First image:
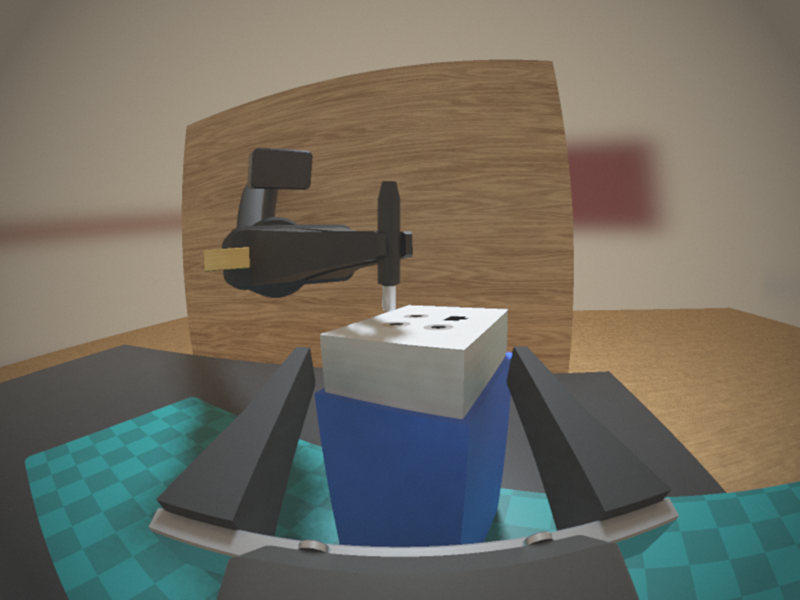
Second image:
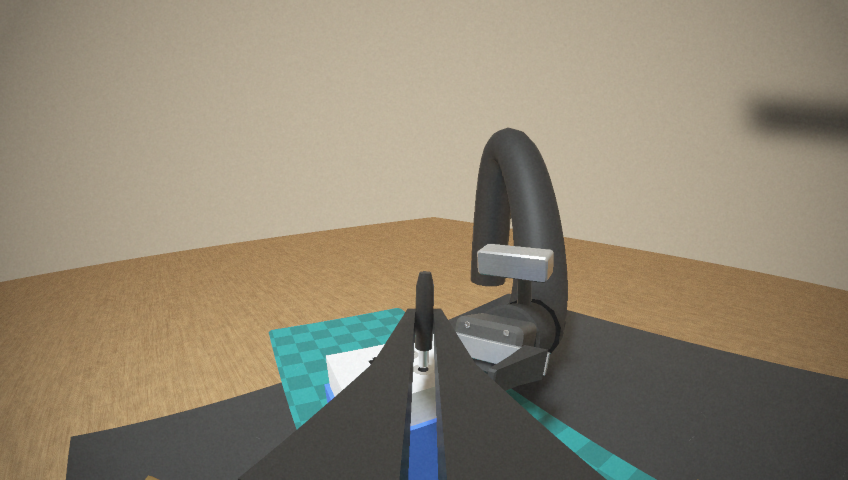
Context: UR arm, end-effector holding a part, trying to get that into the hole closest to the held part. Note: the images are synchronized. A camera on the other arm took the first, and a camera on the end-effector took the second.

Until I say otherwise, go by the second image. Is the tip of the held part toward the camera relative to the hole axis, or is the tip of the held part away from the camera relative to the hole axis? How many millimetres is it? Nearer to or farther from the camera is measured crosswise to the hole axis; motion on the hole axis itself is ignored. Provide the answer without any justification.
toward, 4.7 mm

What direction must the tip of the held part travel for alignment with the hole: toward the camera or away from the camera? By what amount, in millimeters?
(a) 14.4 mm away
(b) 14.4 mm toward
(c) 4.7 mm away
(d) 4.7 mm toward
c
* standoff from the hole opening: 5.0 mm

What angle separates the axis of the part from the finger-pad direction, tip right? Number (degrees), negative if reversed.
-1
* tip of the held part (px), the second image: (423, 366)
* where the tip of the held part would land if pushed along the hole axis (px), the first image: (389, 322)
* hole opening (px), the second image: (423, 369)
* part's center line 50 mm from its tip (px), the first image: (389, 184)
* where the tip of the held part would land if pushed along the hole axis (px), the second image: (423, 373)
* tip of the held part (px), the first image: (389, 310)
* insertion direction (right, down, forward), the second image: [-0.01, 0.98, 0.20]
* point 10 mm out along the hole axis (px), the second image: (423, 353)
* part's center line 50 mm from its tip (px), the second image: (425, 274)

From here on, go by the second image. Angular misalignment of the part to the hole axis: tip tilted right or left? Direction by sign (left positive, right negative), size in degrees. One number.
1

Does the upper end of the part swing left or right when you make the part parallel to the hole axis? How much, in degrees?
left, 1 deg
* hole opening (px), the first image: (396, 324)

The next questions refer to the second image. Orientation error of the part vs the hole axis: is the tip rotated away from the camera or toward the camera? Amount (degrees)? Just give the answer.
toward, 5 deg
